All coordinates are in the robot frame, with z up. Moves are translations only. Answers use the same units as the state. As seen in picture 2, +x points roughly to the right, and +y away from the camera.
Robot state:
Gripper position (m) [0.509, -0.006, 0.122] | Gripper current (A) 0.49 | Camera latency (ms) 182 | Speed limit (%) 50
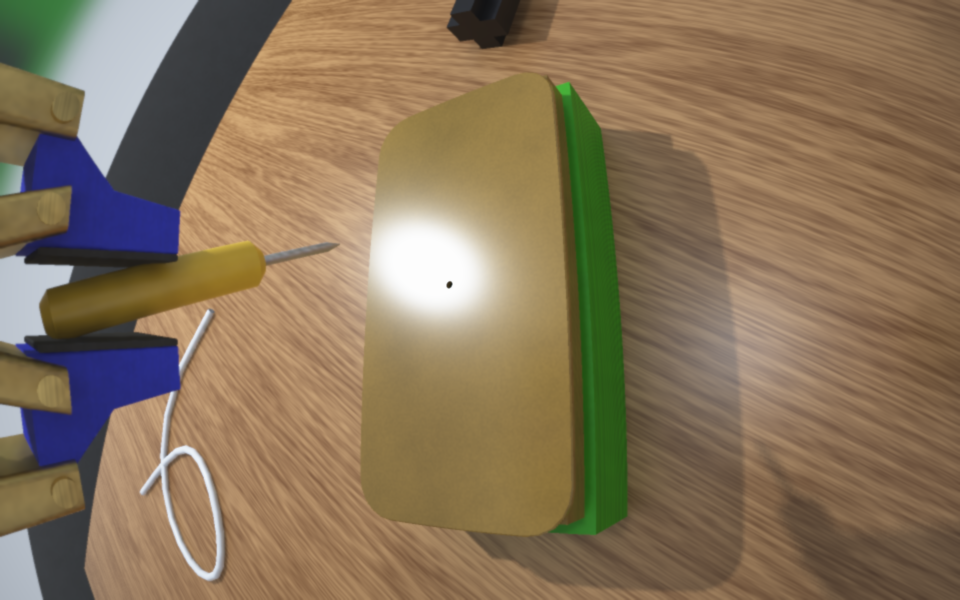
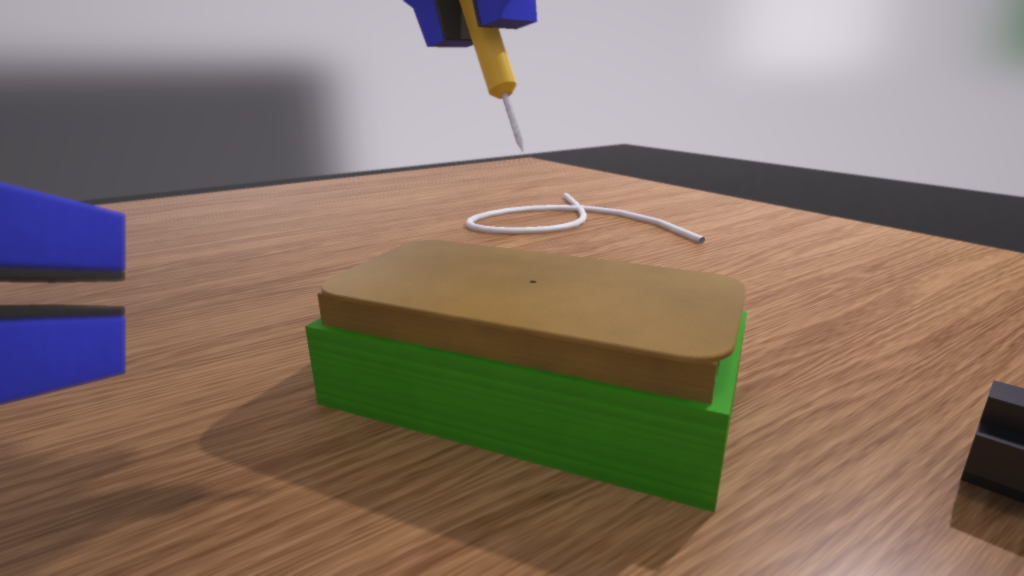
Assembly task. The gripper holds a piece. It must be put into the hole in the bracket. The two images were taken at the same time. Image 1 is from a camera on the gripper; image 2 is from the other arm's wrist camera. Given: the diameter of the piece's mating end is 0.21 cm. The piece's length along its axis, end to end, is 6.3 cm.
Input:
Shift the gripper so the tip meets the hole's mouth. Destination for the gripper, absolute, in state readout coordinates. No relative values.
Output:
[0.512, -0.006, 0.079]
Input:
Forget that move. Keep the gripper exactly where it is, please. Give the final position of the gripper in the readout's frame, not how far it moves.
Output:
[0.509, -0.006, 0.122]
